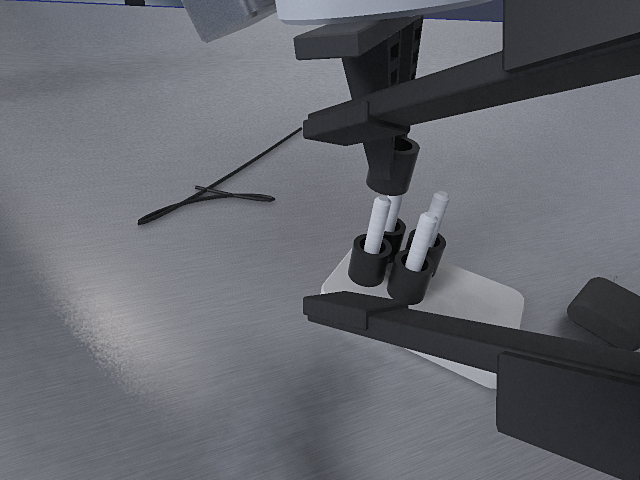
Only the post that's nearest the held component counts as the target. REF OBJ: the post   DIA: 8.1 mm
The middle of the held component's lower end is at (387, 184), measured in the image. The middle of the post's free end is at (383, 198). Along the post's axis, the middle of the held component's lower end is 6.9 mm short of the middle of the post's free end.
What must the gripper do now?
It's lined up and straight, so slide it straight on.
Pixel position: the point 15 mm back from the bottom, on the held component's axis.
(394, 155)
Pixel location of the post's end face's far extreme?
(384, 195)
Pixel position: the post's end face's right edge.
(388, 199)
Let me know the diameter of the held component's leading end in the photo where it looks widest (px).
43
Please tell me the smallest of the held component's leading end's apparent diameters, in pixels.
21
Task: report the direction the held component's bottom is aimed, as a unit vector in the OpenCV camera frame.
[-0.11, 0.78, 0.61]
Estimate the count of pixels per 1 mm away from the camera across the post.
1.1
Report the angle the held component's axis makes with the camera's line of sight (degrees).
61
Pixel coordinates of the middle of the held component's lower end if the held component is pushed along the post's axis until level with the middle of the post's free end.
(384, 197)
